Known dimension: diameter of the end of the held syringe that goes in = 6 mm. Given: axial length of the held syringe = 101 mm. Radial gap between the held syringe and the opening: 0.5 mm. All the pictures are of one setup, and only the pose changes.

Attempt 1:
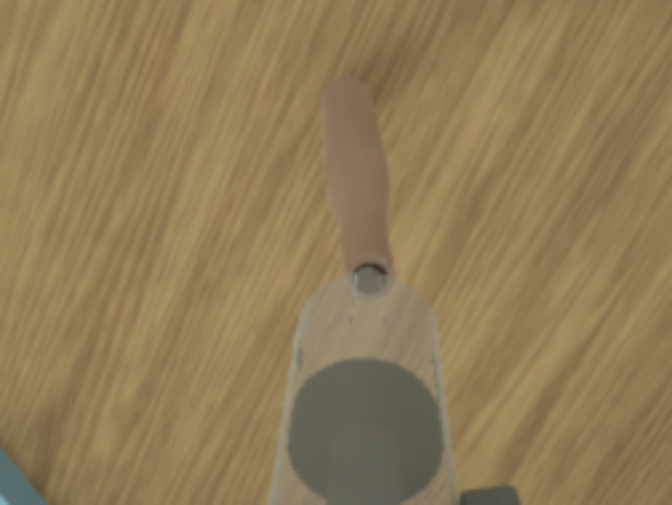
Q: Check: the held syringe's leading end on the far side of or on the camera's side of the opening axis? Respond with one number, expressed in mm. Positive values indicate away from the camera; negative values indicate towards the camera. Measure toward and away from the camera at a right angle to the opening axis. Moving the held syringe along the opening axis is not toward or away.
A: -1.8
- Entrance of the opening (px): (369, 278)

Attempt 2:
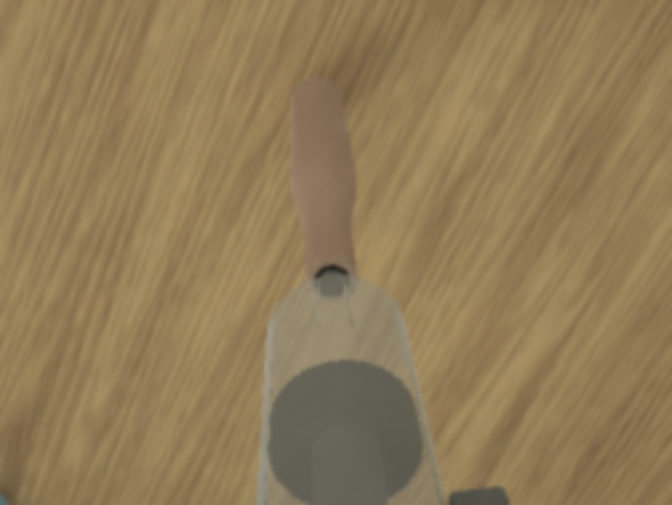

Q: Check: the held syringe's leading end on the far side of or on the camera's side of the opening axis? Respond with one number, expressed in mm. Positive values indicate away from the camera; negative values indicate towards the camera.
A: 0.0
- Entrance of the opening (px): (331, 281)

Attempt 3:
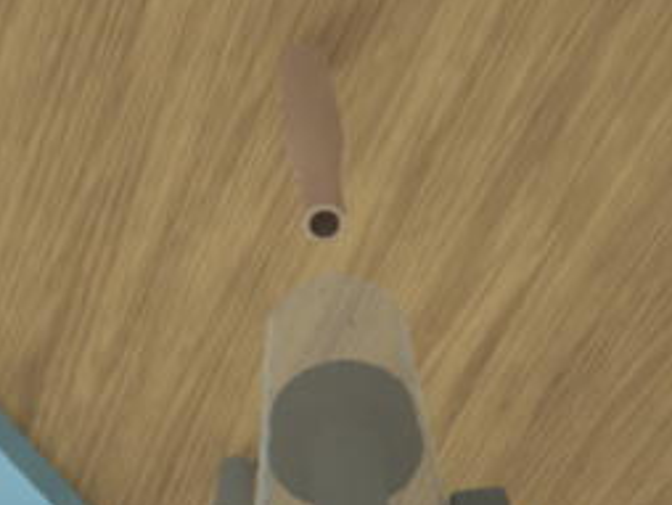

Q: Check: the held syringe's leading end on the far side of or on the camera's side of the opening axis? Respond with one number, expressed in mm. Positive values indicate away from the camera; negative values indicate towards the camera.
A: -2.4
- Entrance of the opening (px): (324, 224)

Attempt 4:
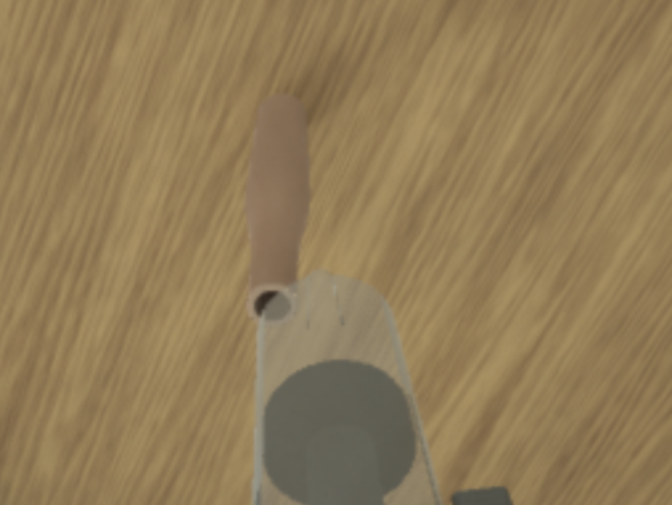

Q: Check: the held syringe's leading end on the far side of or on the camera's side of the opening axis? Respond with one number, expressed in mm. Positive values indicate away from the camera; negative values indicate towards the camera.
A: -6.4
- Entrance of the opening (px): (272, 306)

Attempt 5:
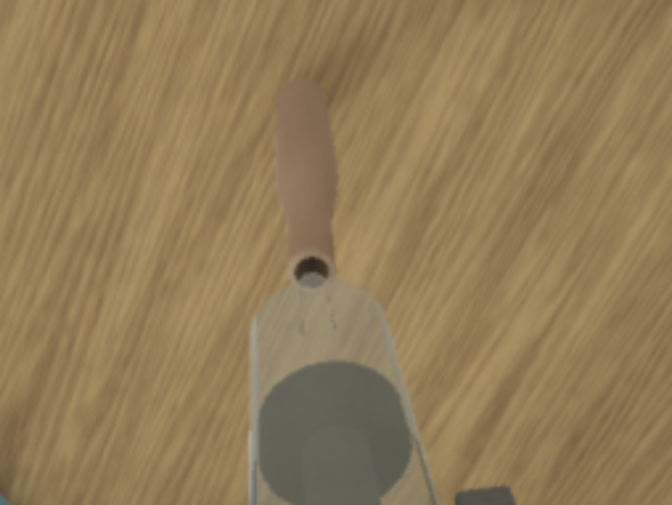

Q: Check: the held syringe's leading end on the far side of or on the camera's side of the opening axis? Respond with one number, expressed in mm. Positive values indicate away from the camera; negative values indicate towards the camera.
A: -2.0
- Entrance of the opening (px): (311, 272)

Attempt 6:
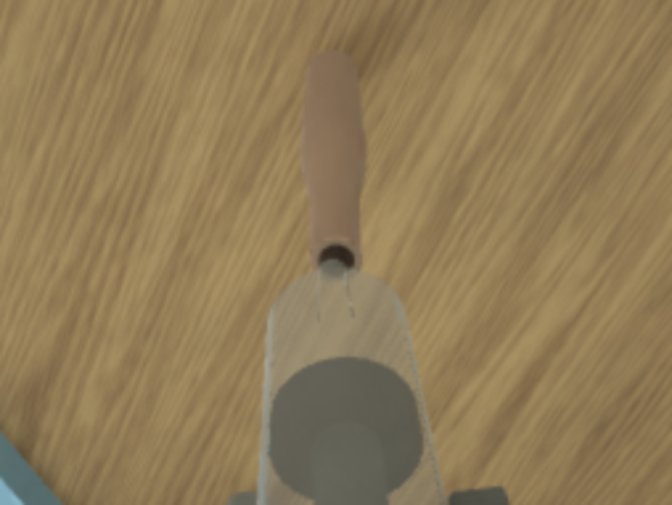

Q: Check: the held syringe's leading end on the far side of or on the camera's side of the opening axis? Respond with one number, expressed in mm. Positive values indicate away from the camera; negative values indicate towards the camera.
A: +1.0
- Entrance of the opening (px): (336, 260)

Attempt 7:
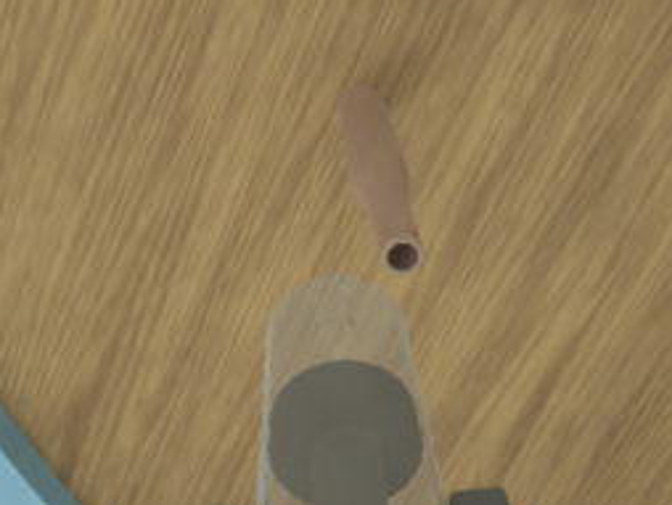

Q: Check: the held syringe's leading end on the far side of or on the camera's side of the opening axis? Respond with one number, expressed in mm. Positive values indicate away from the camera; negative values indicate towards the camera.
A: -9.2
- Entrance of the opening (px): (402, 257)
